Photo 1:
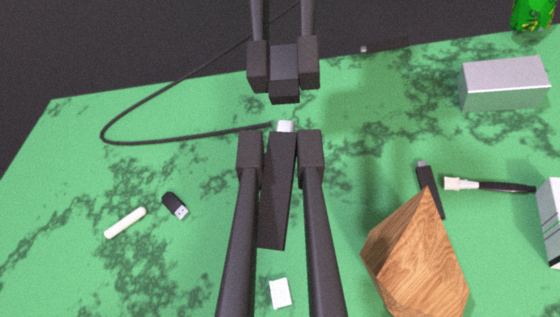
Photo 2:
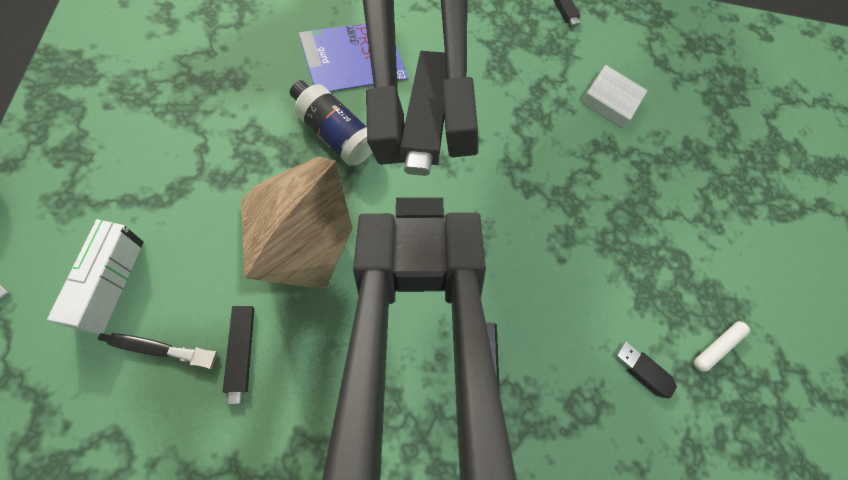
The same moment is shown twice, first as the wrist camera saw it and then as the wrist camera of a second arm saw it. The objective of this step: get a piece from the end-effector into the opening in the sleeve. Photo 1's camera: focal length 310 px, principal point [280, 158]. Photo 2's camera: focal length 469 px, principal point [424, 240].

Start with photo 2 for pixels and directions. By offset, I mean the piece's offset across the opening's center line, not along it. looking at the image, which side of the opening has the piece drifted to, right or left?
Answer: left
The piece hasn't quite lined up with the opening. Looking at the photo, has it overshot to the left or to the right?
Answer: It has overshot to the left.
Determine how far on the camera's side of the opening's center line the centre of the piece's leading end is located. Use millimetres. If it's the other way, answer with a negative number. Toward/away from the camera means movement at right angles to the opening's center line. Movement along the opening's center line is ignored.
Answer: 3
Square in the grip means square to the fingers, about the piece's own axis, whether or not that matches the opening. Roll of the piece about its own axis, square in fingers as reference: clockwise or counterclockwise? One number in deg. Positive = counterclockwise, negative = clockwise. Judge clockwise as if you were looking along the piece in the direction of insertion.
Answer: 7
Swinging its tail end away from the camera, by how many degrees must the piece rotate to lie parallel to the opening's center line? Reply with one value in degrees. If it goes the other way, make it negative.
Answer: 6
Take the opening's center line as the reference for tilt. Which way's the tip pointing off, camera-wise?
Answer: Away from the camera.
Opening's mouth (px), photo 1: [284, 100]
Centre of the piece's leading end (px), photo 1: [286, 122]
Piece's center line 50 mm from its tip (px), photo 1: [270, 235]
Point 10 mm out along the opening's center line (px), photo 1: [284, 120]
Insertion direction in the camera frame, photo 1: [-0.01, -0.97, 0.24]
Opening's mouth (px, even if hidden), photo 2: [419, 207]
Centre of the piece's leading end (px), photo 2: [416, 171]
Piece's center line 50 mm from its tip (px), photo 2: [434, 68]
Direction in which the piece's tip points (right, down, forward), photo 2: [-0.12, 0.84, -0.53]
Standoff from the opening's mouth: 12 mm
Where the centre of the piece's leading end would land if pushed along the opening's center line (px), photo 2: [416, 199]
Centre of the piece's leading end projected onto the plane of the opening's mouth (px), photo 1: [285, 97]
